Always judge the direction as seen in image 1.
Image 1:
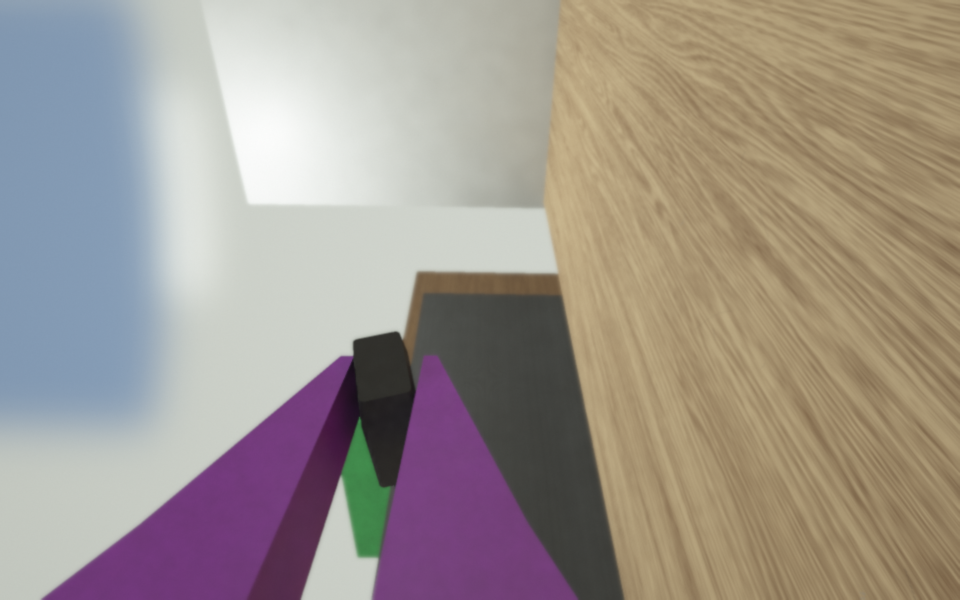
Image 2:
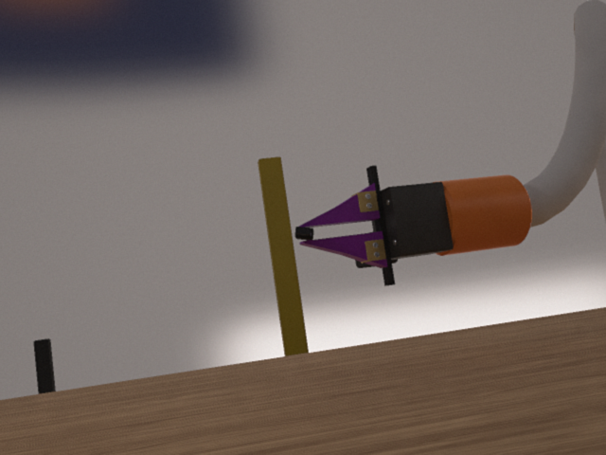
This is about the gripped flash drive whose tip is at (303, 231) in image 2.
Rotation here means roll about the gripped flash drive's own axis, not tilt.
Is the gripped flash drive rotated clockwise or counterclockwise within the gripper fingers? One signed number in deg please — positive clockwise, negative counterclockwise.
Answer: -15
